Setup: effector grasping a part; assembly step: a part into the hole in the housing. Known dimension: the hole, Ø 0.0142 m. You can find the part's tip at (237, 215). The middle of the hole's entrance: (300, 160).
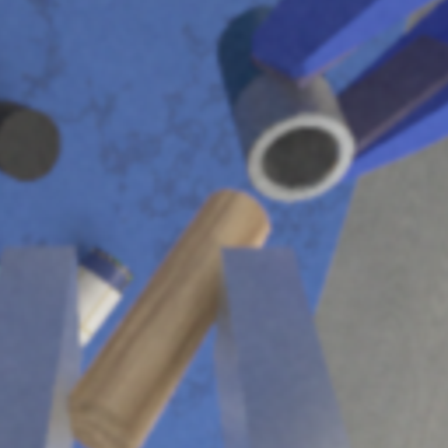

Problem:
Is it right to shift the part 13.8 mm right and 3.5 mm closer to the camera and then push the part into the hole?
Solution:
Not yet. Swing the part's back end 29.7° right and 12.2° farther from the camera, pivoting on its leading end. Then make that move, and guide it straight in.
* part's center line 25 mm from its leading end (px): (181, 301)
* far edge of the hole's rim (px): (306, 188)
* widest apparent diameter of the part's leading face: 58 px
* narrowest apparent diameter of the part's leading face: 43 px
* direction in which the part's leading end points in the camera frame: [0.45, -0.67, 0.59]
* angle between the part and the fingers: 29.4°
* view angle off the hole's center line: 40.5°
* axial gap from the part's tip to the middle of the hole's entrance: 5.3 mm
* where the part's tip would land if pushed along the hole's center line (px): (233, 197)
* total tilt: 31.9°
